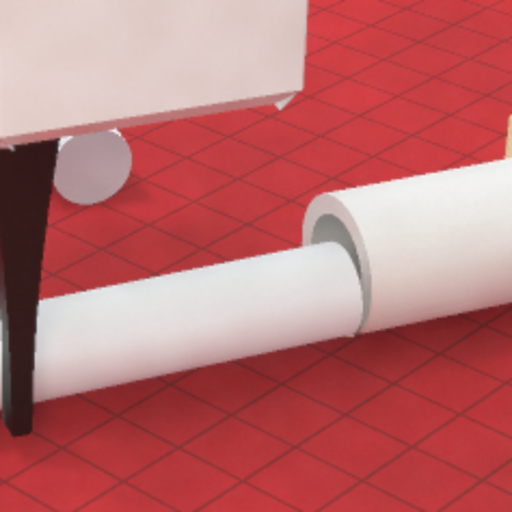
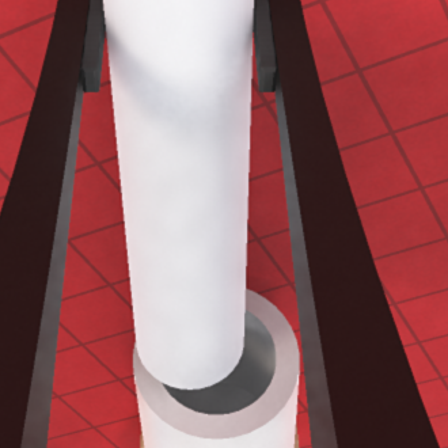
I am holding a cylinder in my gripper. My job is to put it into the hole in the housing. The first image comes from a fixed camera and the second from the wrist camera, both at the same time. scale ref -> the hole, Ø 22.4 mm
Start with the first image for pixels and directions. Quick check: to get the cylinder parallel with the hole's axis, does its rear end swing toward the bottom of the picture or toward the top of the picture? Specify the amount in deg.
up, 0.4°

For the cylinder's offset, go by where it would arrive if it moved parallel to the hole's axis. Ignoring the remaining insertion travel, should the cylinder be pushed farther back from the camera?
Yes.

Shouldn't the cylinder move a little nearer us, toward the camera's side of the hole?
No

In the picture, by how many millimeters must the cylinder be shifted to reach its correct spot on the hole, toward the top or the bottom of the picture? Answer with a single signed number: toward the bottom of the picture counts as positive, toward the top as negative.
-5.0 mm

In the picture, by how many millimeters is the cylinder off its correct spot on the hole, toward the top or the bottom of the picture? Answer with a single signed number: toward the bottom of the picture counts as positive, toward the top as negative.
+5.0 mm

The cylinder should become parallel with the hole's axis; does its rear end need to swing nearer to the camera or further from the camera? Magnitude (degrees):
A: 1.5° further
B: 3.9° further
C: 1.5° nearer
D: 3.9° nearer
C

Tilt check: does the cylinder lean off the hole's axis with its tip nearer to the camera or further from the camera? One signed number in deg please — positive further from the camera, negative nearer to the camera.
-1.5

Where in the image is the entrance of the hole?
(335,265)

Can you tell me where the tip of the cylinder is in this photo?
(340,288)

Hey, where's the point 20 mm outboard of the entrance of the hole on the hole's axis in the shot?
(251,281)

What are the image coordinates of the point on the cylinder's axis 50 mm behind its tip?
(121,333)

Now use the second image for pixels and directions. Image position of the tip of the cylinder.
(190,338)

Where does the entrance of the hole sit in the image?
(215,355)

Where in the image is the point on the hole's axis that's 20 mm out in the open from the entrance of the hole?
(213,292)

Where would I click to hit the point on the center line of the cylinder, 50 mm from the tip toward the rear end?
(183,153)

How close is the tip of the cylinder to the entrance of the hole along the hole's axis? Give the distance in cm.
0.13 cm

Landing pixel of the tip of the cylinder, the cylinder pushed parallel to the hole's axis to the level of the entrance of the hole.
(190,342)

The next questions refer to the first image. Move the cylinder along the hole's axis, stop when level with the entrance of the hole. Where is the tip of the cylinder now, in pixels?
(345,286)

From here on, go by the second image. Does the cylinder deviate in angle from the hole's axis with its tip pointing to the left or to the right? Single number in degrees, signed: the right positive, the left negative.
-1.1

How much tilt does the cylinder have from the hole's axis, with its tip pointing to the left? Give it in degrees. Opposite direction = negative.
+1.1

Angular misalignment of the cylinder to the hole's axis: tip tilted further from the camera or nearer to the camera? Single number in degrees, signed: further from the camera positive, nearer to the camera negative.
-1.1
